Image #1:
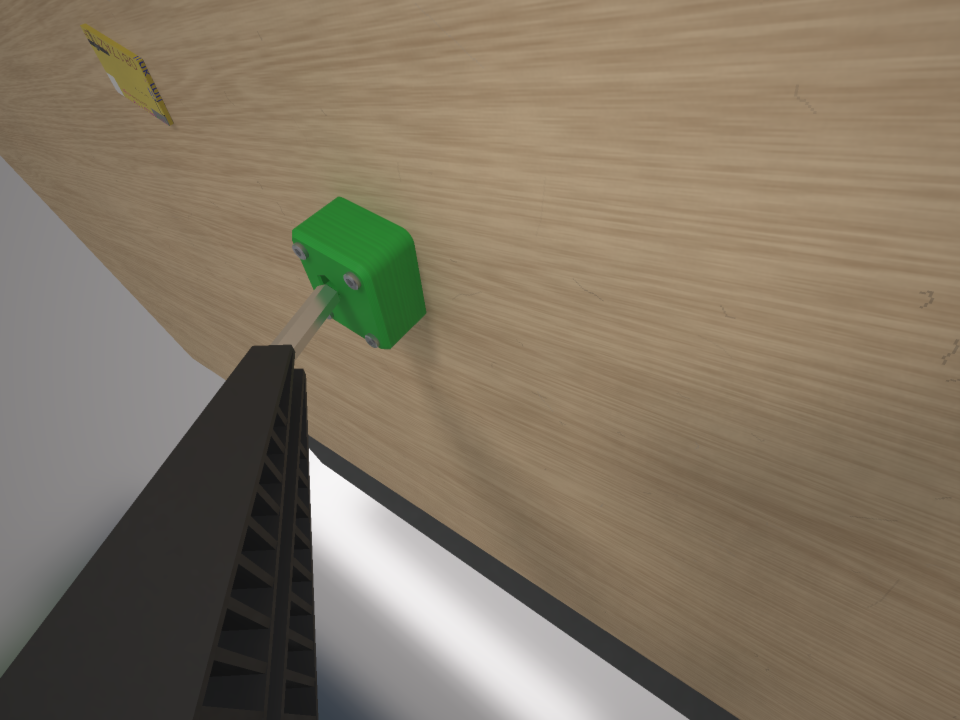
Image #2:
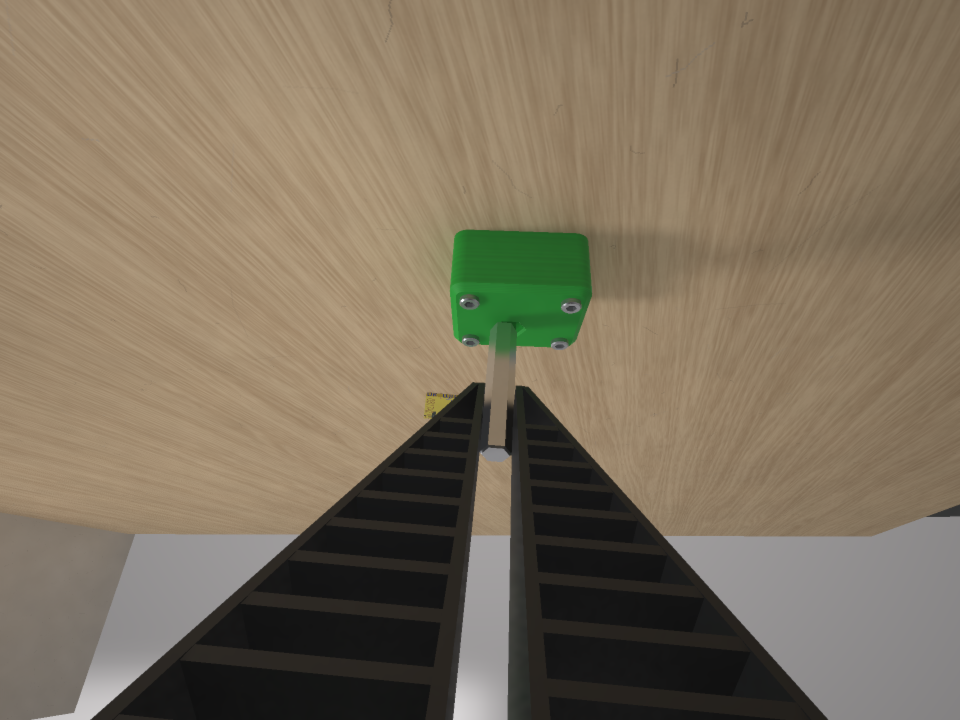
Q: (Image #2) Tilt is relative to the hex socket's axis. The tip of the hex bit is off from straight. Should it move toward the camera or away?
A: toward

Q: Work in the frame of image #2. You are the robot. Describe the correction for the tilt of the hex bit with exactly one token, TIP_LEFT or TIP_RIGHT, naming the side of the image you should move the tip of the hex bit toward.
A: TIP_LEFT

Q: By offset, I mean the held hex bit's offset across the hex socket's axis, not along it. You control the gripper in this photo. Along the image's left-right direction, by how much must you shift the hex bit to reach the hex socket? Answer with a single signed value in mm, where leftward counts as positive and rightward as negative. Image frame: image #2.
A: -2 mm

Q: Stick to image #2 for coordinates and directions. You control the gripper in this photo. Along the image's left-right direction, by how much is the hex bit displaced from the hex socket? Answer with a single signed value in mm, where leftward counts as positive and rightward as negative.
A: +2 mm

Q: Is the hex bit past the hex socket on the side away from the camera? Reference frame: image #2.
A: No
